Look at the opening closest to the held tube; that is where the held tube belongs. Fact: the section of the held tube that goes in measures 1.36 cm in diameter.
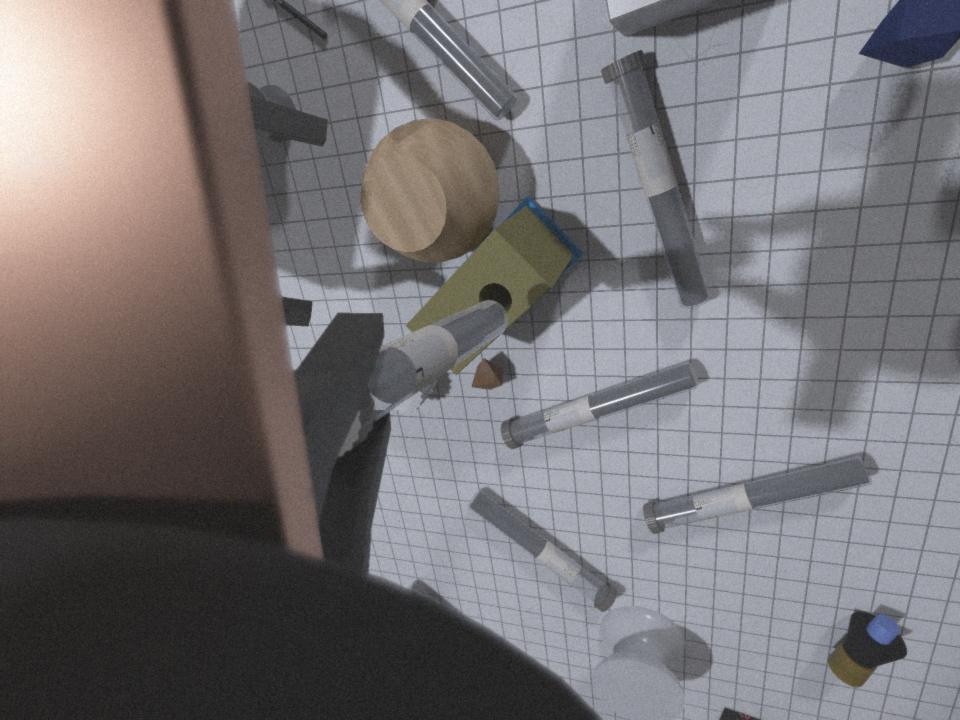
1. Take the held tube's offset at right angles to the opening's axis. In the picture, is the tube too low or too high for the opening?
It's too high in the picture.

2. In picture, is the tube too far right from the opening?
Yes

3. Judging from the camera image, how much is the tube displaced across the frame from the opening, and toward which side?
7.4 mm toward the right

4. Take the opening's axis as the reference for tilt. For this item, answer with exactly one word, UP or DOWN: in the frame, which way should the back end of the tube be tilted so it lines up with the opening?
DOWN

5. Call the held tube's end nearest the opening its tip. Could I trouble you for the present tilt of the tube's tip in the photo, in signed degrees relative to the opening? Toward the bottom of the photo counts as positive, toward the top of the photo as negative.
+12°
